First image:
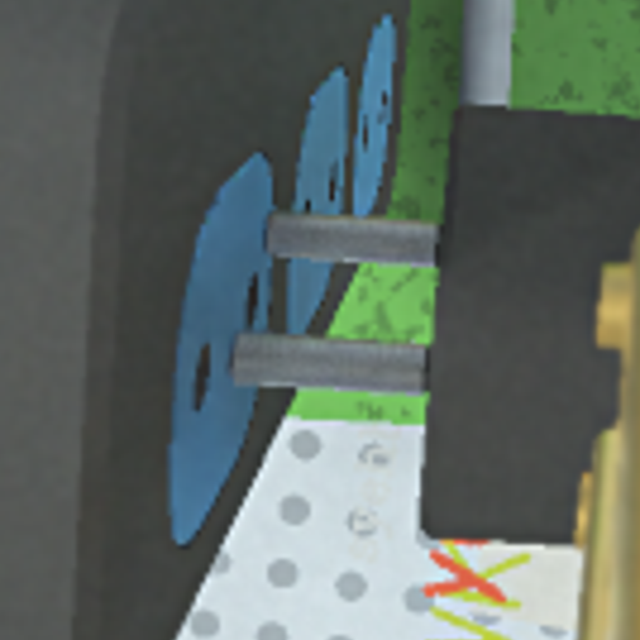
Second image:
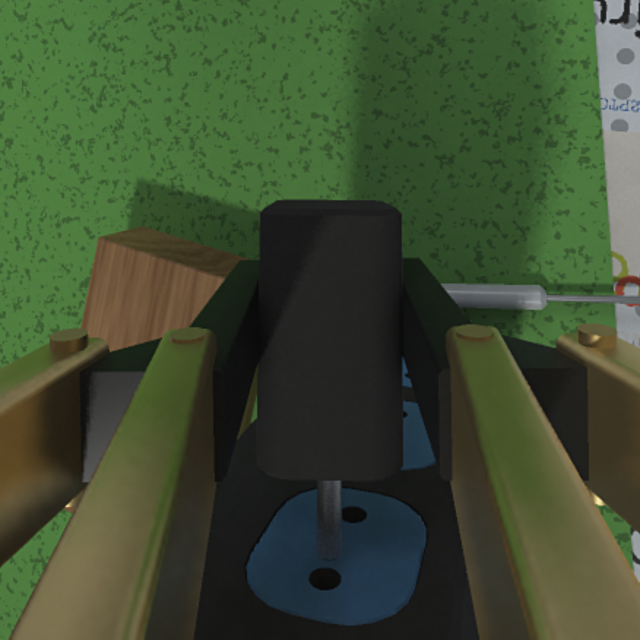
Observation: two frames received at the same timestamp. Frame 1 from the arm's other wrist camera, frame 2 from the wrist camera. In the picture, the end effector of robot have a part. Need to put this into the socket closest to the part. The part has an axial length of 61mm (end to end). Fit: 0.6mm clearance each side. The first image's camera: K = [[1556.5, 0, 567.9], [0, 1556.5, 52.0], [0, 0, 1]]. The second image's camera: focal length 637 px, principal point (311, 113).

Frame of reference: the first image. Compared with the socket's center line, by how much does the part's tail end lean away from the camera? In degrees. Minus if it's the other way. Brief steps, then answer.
If it were straight, the part would be seen about 80° from end-on
It's seen about 83° from end-on
Its tail end leans 83 - 80 = 3° away from the camera, so its leading end points towards the camera
Answer: 3
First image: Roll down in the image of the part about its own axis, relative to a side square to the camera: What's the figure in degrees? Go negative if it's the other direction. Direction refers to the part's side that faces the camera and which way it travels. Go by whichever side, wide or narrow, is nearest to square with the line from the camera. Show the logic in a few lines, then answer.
Across its leading end, its midline runs from (249, 310) to (249, 271)
Square to the camera, that would run from (246, 314) to (251, 267)
So it's rolled about 35° down in the image
Answer: 35
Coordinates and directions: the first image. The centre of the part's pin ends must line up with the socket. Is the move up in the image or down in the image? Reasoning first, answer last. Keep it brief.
Leading end at (249, 290), socket at (228, 337)
Gap along the axis ≈ 0.9 mm
Pushed straight in, it lands at (239, 289)
Its miss has a component of 48.1 px up in the image
Scale that way ≈ 11.56 px/mm
Offset = 48.1 / 11.56 = 4.2 mm
Answer: Down
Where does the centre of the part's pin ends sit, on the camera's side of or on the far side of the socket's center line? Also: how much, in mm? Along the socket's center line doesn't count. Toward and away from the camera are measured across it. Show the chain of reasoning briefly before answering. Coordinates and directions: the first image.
The first image: leading end at (249, 290), socket at (228, 337)
The second image: leading end at (328, 525), socket at (340, 544)
Let g be the gap along the axis, d the offset away from the first image's camera, and s the offset downward in the first image
s ≈ -4.2 mm
In the first image it looks 1.2 mm out along the axis: 0.98 g + 0.19 d = 1.2
In the second image it looks -2.1 mm across the axis (right is positive): 0.58 d + 0.81 s = -2.1
Solving: g = 0.8 mm, d = 2.2 mm
Answer: Far side, 2.2 mm
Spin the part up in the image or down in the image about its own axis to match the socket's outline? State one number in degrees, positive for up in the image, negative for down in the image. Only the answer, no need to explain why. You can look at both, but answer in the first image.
17
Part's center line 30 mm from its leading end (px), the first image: (584, 314)
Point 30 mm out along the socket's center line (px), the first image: (571, 370)
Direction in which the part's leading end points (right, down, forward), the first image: [-0.99, -0.08, -0.06]
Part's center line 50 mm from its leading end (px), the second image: (330, 257)
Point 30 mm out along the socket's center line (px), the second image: (339, 378)
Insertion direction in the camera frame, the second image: [0.01, 1.00, -0.03]
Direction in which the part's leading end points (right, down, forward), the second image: [-0.01, 1.00, -0.09]
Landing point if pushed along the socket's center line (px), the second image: (328, 529)
